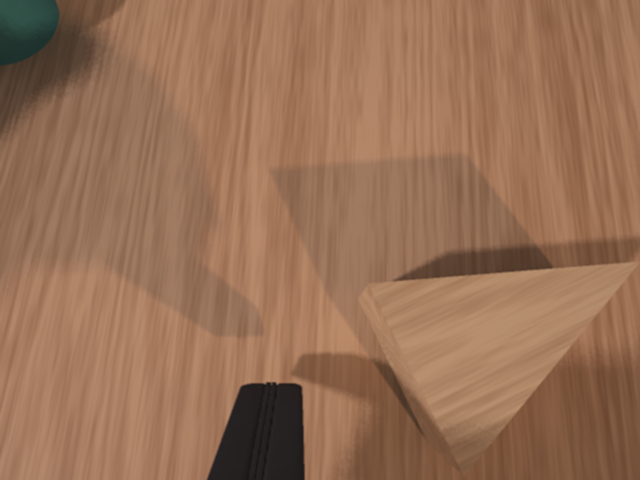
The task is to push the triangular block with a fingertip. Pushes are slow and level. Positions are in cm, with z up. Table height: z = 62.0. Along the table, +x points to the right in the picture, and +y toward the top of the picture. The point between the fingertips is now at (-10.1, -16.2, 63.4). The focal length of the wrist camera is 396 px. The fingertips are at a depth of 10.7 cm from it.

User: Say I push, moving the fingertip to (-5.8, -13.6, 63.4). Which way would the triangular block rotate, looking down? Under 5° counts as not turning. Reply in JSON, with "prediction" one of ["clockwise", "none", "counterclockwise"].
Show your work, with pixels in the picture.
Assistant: The push goes from (272, 390) to (425, 294).
In the picture, it goes mostly right.
The center of mass is at (468, 336).
The push's line passes above the center of mass.
Pushing right, above the center of mass, turns it clockwise.
Answer: {"prediction": "clockwise"}

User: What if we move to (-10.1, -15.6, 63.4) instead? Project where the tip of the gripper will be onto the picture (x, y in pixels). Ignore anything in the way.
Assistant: (272, 364)

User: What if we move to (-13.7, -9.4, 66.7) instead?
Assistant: (109, 93)

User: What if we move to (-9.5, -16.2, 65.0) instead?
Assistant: (287, 397)

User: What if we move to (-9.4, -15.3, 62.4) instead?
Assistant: (301, 352)
